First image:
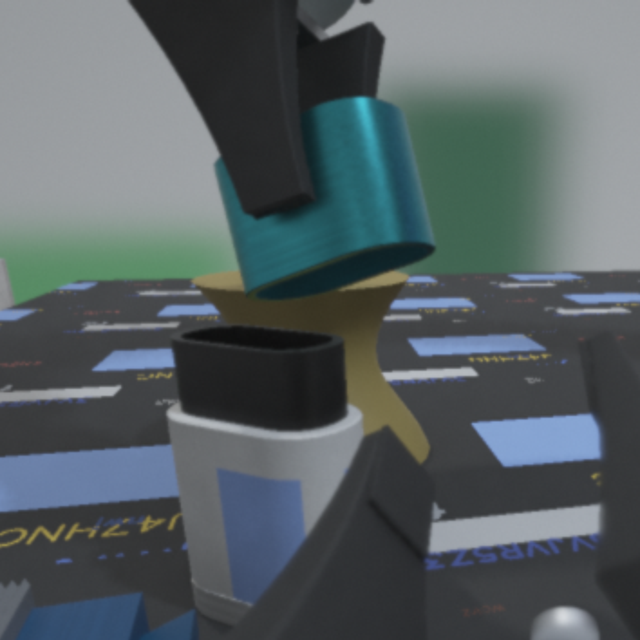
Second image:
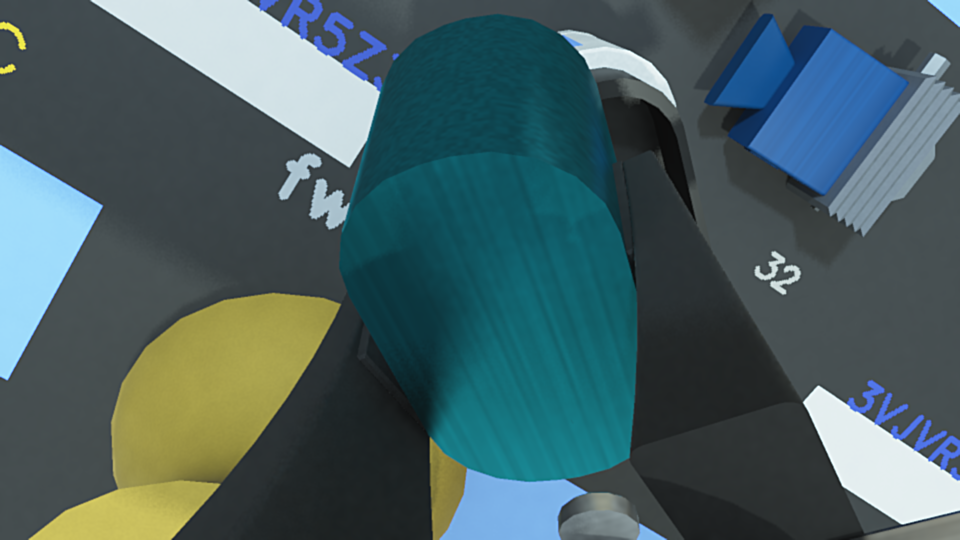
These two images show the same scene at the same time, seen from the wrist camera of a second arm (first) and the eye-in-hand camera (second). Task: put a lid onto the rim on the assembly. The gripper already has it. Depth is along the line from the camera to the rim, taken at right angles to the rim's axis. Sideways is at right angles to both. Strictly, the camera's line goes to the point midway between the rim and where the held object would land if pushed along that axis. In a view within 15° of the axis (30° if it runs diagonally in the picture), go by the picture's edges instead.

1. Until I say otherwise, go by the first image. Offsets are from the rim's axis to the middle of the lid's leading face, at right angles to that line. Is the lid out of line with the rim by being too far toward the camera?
No
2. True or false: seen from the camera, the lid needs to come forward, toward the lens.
True
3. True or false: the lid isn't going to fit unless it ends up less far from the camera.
True
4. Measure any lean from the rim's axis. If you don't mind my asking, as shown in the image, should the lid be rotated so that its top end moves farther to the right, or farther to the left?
Its top end should move 9° farther to the right.
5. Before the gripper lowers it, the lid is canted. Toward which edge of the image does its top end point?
Left
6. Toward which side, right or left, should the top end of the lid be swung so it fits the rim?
right
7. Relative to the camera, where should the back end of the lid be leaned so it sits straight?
Toward the camera
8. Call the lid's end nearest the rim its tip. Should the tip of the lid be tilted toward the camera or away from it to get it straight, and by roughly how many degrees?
Away from the camera, 19°
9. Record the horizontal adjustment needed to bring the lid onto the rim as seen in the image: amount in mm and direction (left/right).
22.5 mm left
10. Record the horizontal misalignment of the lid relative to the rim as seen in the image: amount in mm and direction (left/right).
22.5 mm right
